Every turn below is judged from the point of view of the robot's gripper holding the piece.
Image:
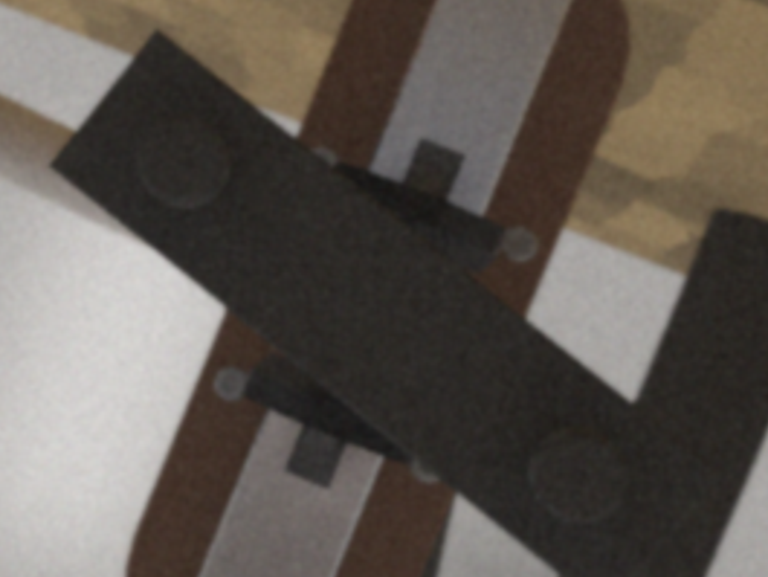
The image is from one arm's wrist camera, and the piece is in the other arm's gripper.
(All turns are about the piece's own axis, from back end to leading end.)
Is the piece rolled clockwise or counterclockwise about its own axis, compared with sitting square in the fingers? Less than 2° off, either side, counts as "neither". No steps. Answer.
counterclockwise
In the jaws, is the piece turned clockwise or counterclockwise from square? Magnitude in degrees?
counterclockwise, 16°
